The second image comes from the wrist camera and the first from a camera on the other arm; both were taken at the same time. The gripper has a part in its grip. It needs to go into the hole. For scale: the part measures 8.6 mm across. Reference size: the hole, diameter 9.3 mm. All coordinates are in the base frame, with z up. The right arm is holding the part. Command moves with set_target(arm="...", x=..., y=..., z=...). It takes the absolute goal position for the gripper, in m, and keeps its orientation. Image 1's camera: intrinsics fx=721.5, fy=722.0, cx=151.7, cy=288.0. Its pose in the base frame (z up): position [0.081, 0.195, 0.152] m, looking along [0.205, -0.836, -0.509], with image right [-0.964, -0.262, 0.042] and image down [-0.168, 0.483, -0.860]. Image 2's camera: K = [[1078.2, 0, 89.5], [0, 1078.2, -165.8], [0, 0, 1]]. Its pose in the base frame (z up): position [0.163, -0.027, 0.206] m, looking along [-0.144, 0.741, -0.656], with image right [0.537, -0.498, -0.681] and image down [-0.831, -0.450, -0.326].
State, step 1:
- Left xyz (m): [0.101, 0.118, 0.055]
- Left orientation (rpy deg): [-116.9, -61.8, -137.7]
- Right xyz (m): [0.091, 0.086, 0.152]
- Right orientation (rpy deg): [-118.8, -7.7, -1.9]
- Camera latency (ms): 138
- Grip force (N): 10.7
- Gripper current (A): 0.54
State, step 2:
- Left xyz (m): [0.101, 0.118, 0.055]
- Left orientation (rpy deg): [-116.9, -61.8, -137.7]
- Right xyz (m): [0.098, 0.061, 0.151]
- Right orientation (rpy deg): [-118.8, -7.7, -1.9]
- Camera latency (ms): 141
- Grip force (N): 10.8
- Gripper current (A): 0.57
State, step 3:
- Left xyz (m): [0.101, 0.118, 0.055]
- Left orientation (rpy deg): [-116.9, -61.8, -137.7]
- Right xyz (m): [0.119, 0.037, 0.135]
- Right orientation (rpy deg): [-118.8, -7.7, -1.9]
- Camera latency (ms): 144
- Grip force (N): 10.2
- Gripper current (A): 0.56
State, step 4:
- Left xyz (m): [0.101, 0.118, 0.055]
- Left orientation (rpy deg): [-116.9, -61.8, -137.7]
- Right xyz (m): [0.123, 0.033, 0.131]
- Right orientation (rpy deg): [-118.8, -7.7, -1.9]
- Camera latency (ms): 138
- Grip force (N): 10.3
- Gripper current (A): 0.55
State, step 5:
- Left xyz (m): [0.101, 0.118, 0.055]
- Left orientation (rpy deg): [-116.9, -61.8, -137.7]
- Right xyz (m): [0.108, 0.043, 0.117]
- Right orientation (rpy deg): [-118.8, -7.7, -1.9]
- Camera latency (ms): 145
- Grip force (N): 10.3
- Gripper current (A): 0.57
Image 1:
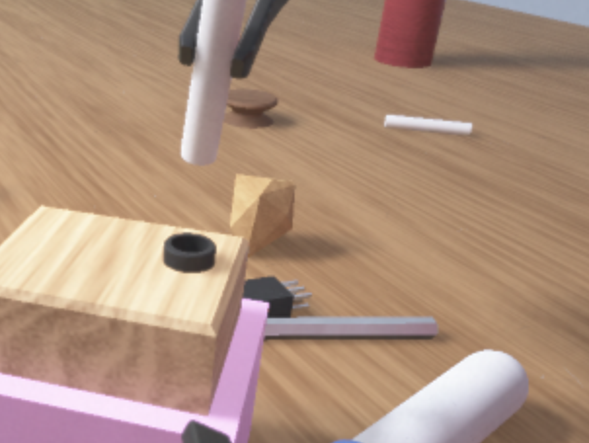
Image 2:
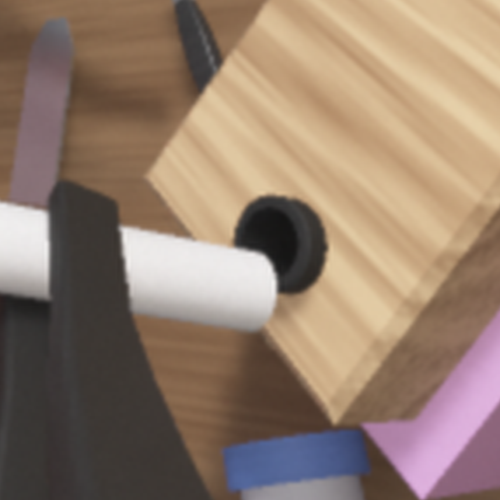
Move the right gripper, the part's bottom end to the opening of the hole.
set_target(arm="right", x=0.106, y=0.055, z=0.099)
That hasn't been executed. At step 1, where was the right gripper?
[0.091, 0.086, 0.152]
